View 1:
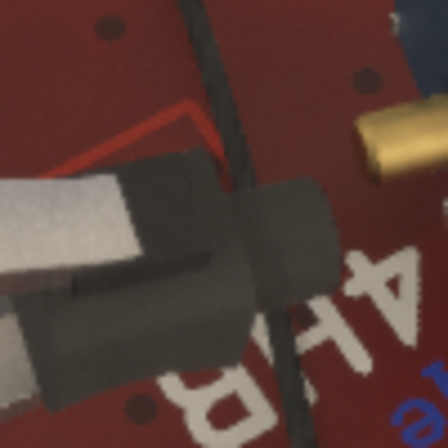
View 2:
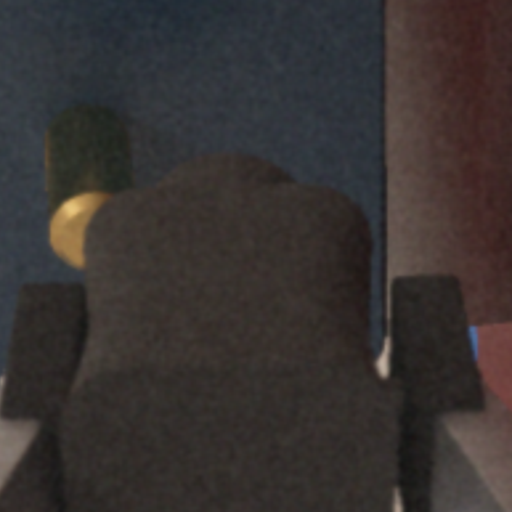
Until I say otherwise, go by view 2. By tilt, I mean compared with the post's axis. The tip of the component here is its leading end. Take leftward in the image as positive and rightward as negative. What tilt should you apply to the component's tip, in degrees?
6.3°
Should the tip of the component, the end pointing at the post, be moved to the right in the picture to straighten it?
No
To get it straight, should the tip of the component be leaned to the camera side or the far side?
Lean it 1.6° to the camera side.
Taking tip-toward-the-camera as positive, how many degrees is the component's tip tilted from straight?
-1.6 degrees
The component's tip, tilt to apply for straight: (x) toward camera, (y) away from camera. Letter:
x
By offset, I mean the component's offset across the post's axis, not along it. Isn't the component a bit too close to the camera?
Yes
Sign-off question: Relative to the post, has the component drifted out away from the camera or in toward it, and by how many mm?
In toward the camera, 3.1 mm
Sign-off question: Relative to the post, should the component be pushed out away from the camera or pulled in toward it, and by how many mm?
Out away from the camera, 3.1 mm
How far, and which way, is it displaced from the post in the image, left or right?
14.6 mm right
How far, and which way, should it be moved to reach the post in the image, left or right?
14.6 mm left
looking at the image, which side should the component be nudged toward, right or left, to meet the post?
left
